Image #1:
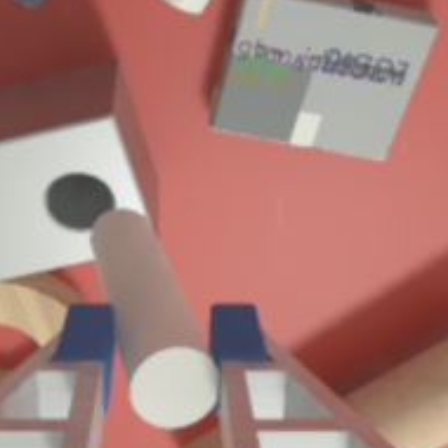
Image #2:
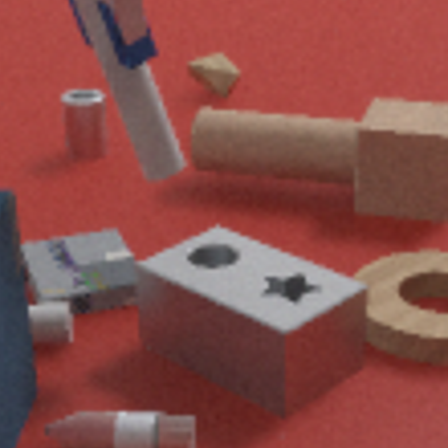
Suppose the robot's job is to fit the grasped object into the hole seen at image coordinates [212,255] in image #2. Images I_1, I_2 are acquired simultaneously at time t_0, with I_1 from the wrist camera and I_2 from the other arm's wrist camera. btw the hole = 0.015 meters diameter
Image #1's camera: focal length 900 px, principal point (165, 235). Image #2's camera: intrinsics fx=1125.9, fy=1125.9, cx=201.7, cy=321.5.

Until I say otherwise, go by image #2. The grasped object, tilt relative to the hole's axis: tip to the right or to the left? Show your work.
Tip at (165, 170)
30 mm back along its center line: (127, 74)
If it were straight, that would be at (160, 68)
The difference has a component of 33.6 px to the left
At about 3.64 px/mm, that's 33.6 / 3.64 = 9.2 mm
Its back end leans asin(9.2 / 30) = 18° that way, so its tip points to the right
=> right

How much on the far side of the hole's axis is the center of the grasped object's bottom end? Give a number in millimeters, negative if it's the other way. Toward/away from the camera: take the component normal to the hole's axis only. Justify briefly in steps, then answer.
Image #2: tip at (165, 170), hole at (212, 255)
Image #1: tip at (121, 238), hole at (79, 203)
Let g be the gap along the axis, d the offset away from image #2's camera, and s the offset to the right in image #2
s ≈ -13.0 mm
In image #2 it looks 24.5 mm out along the axis: 0.89 g + 0.45 d + 0.01 s = 24.5
In image #1 it looks 8.9 mm across the axis (right is positive): 0.95 d - 0.32 s = 8.9
Solving: g = 25.2 mm, d = 5.0 mm
=> 5.0

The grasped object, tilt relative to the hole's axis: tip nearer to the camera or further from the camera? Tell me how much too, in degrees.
nearer, 2°

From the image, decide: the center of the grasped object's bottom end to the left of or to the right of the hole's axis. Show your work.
Tip at (165, 170), hole at (212, 255)
Gap along the axis ≈ 25.1 mm
Pushed straight in, it lands at (168, 249)
Its miss has a component of 43.8 px to the left
Scale that way ≈ 3.37 px/mm
Offset = 43.8 / 3.37 = 13.0 mm
=> left
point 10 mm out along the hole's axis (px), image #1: (75, 230)
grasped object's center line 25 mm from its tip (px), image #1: (141, 292)
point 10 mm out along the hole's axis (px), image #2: (212, 224)
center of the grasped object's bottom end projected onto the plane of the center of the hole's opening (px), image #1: (126, 168)

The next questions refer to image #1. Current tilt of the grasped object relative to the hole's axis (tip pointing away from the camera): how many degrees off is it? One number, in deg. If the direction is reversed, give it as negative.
16

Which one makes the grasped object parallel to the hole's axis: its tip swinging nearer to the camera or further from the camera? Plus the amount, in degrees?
nearer, 16°

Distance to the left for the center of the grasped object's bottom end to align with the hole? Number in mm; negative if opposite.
9.3

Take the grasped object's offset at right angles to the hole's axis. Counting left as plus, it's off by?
-9.3 mm
